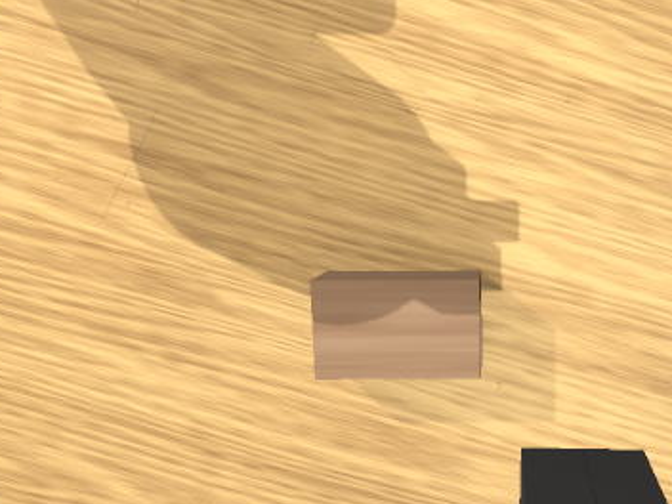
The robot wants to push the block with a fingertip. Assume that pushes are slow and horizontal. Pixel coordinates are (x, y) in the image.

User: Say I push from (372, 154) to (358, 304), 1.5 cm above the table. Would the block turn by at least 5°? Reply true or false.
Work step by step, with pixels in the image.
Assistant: In the image, it goes mostly down.
The center of mass is at (400, 323).
The push's line passes left of the center of mass.
Pushing down, left of the center of mass, turns it counterclockwise.
Answer: true
